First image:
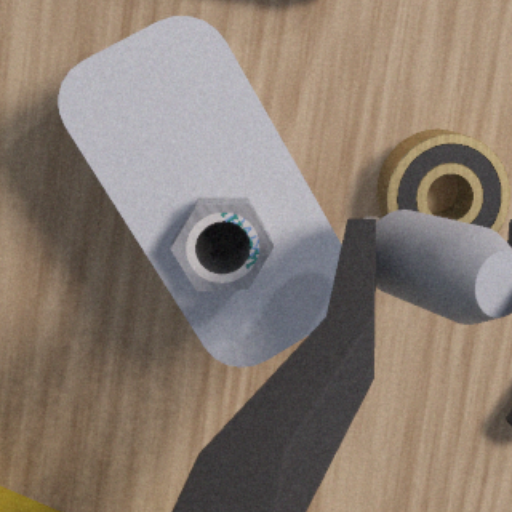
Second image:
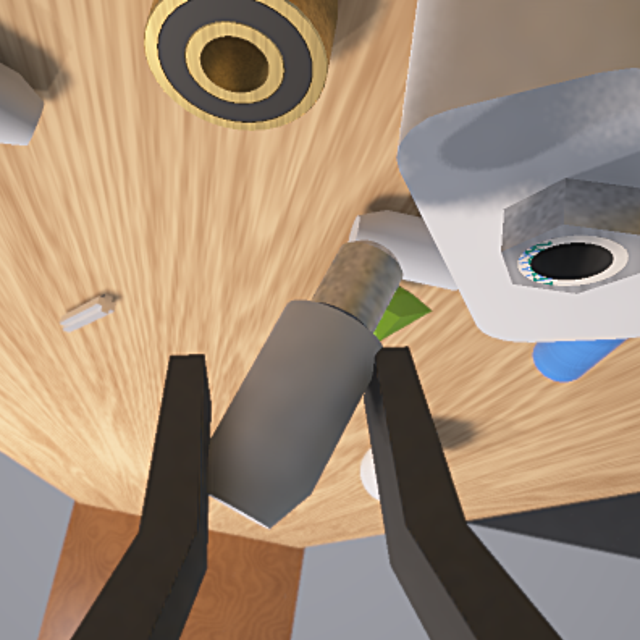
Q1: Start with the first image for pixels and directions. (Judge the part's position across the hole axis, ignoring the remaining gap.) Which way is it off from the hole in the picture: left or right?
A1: Right
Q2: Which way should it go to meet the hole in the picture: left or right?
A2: Left
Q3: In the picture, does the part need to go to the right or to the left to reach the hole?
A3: It needs to go to the left.
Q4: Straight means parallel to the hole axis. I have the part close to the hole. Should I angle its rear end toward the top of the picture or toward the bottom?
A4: Bottom
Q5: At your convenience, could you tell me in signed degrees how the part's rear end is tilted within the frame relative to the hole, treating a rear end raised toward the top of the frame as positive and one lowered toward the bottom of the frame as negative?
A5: +3°
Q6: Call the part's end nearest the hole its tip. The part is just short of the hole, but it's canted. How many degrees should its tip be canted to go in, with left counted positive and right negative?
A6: -18°
